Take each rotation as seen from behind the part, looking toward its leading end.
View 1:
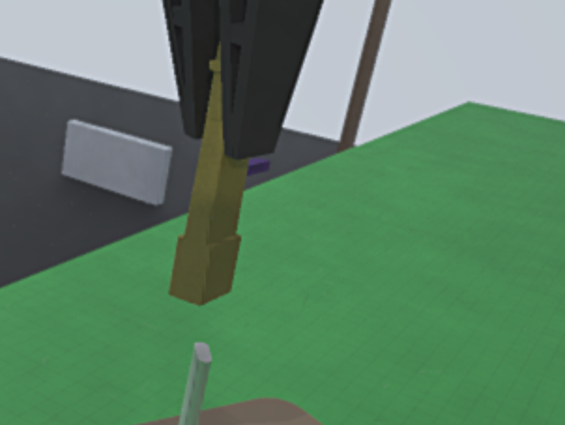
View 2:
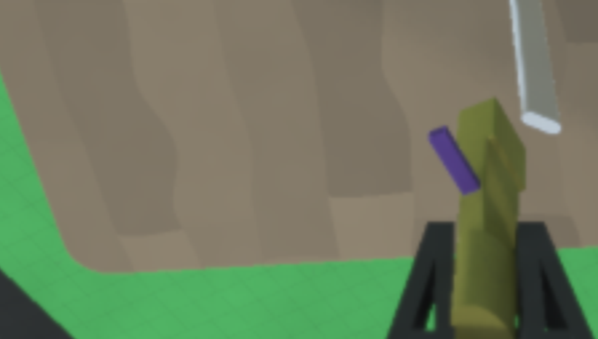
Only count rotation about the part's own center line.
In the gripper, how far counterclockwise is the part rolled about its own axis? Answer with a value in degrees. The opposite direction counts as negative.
+27

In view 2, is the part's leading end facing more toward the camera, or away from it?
away
